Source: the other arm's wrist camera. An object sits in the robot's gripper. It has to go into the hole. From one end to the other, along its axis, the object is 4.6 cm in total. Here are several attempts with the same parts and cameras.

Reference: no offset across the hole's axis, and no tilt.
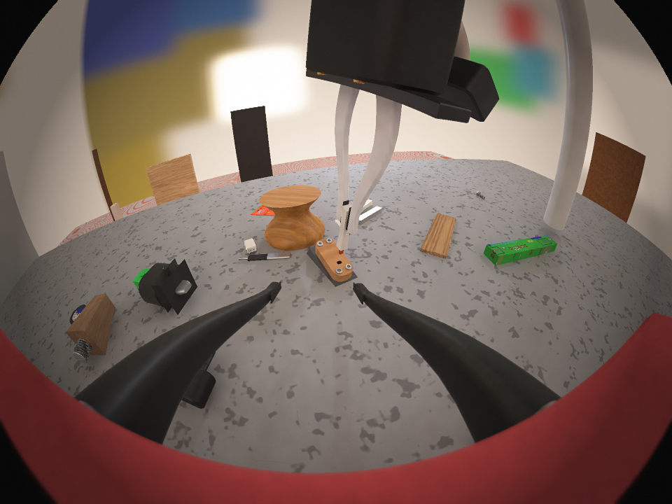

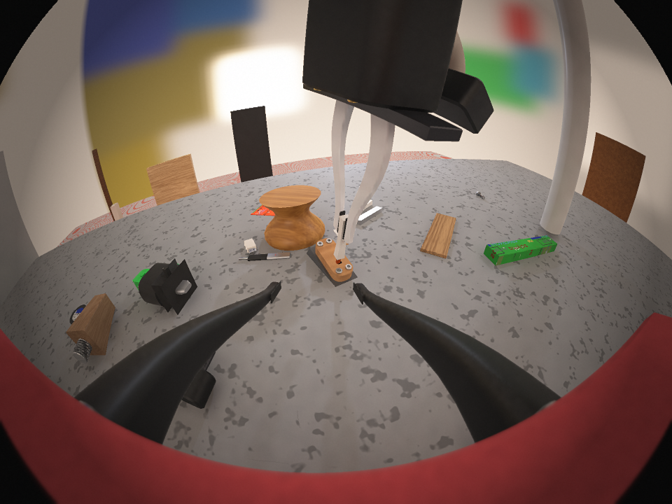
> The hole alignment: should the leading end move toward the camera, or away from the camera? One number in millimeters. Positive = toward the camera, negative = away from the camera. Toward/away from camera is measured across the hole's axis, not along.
-2.7
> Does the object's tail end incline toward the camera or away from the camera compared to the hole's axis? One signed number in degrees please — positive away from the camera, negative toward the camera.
3.6
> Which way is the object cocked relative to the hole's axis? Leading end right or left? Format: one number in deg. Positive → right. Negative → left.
-0.4
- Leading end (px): (337, 262)
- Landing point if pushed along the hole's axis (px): (337, 264)
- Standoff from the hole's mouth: 2.9 mm

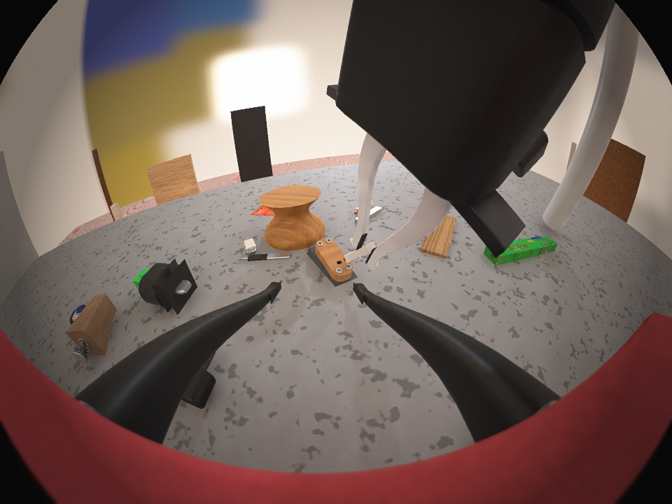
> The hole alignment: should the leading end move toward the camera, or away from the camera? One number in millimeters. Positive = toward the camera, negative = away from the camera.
2.1
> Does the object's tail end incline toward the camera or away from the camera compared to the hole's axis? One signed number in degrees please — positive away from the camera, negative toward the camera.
-27.1
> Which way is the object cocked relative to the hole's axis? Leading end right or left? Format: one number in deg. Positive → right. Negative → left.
-19.7
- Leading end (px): (345, 259)
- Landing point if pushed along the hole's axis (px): (344, 261)
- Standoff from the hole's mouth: 3.1 mm

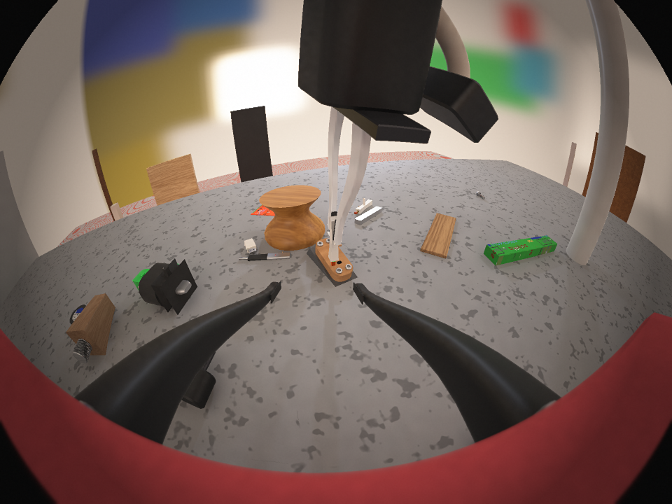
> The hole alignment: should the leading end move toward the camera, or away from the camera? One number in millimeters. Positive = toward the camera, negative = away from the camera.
-4.0
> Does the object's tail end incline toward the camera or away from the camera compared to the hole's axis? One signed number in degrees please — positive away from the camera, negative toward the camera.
6.2
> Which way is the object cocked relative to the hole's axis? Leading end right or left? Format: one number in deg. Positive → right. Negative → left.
4.8
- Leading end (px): (333, 264)
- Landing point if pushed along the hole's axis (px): (333, 265)
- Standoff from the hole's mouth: 0.3 mm

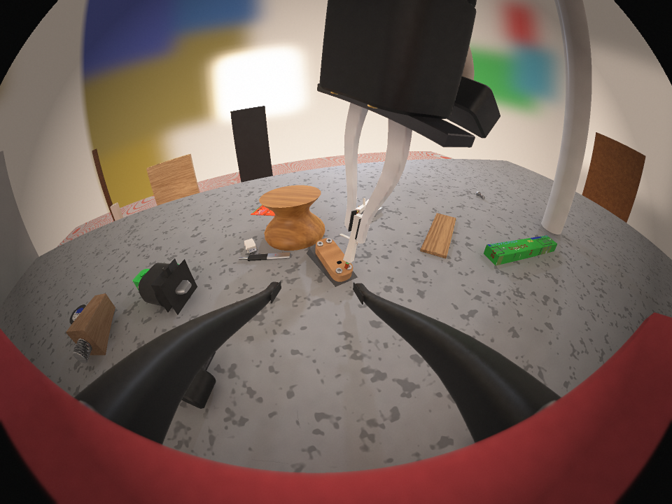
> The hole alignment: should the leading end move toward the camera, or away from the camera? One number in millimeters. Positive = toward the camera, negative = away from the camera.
-6.8
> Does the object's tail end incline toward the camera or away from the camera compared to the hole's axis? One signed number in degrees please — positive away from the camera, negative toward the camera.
20.3
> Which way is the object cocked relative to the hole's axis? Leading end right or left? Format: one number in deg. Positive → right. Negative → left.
-3.2
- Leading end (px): (346, 267)
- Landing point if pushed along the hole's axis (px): (345, 269)
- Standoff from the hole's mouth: 2.9 mm

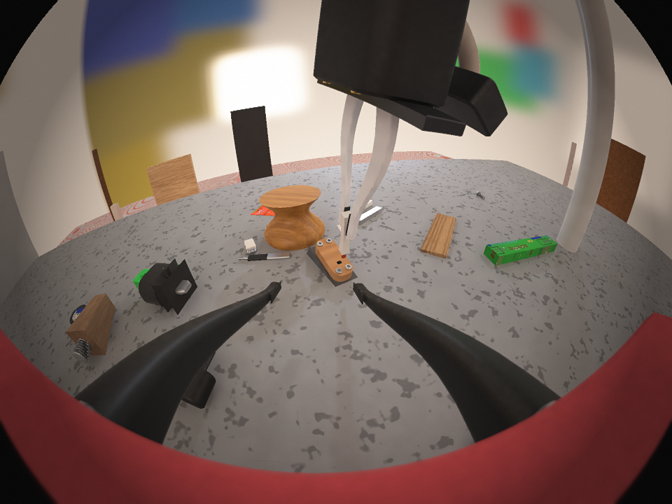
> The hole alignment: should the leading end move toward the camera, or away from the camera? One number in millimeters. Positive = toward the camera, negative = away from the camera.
1.0
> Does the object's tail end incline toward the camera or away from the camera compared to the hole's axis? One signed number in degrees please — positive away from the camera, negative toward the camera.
-1.8
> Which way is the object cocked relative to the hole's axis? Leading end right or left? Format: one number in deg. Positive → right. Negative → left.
3.8
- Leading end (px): (343, 257)
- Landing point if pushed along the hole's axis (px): (342, 262)
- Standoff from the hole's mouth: 6.6 mm

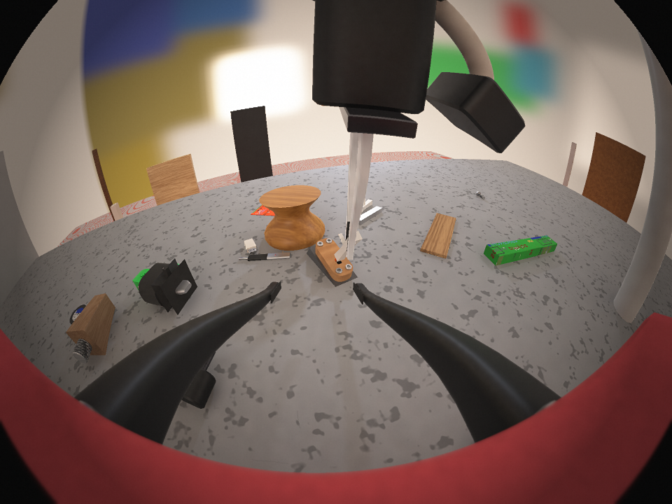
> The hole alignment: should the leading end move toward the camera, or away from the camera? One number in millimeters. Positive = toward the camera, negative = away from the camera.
1.7
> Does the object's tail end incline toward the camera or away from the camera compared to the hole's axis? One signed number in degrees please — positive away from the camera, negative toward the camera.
-16.7
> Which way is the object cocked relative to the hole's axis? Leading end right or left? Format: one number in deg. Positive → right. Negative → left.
-13.7
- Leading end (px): (336, 260)
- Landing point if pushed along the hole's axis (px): (336, 260)
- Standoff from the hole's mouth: 0.6 mm

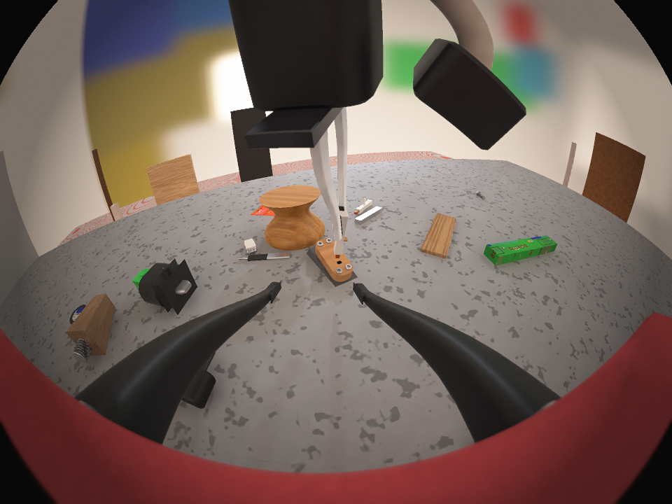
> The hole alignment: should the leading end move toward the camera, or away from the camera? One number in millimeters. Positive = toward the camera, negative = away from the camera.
-1.0
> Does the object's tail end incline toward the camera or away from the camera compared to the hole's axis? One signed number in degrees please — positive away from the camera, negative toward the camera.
-0.8
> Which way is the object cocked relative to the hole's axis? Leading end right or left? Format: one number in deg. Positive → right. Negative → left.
1.1
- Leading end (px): (337, 257)
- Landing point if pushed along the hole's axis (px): (336, 262)
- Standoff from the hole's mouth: 7.2 mm
